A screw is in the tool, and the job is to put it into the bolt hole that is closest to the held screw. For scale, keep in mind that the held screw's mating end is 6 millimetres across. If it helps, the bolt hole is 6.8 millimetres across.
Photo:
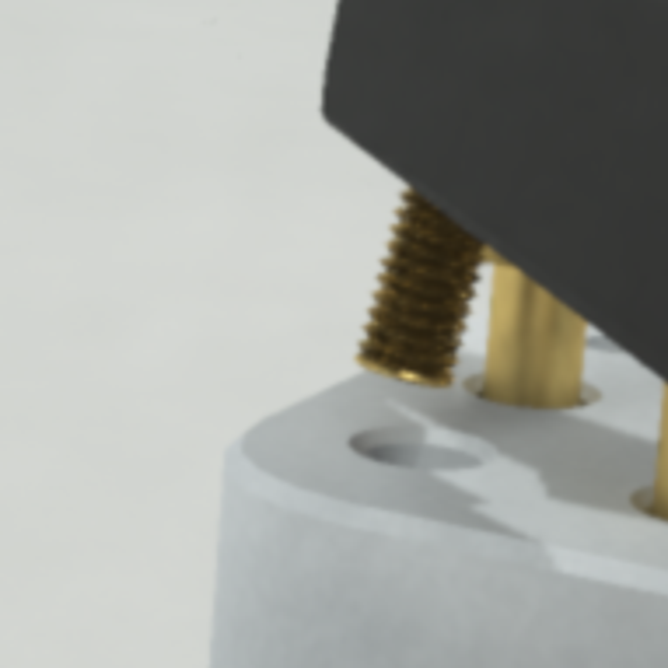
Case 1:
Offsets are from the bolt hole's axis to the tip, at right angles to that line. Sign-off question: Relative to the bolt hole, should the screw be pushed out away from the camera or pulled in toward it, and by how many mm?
In toward the camera, 2 mm
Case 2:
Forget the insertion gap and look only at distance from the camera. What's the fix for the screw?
Move it toward the camera.
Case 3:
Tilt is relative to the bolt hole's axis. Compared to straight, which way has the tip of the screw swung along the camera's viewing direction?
Toward the camera
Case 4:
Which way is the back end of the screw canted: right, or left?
It's canted right.
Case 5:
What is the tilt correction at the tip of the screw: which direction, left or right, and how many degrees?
Right, 11°
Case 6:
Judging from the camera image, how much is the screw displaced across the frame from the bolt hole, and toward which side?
1 mm toward the left
